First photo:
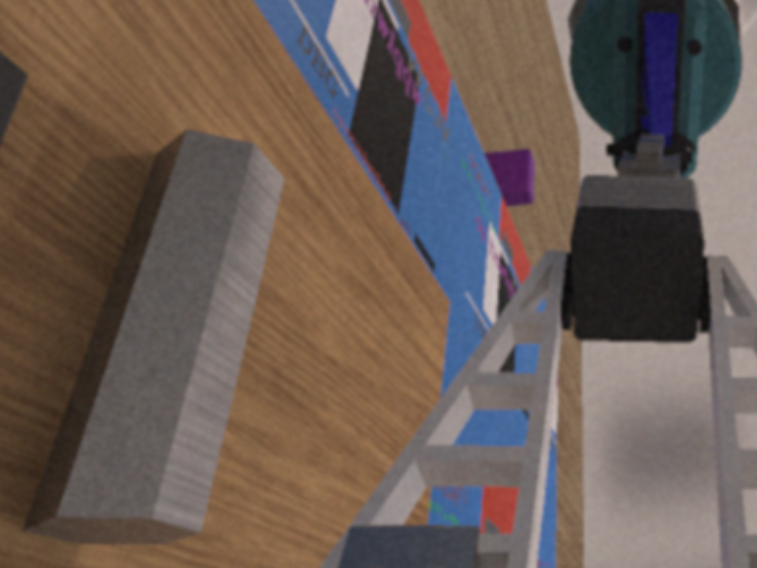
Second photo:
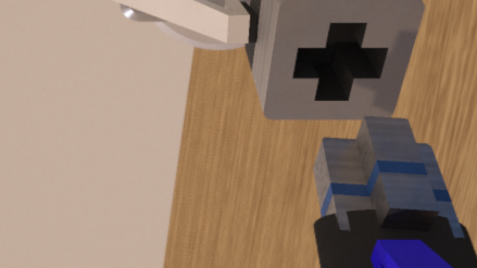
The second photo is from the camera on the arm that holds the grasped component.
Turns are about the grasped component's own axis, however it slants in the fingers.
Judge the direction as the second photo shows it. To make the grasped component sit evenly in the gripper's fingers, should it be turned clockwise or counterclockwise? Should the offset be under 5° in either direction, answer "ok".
ok

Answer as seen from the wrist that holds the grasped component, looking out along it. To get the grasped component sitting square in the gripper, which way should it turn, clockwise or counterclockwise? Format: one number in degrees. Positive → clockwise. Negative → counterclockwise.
-2
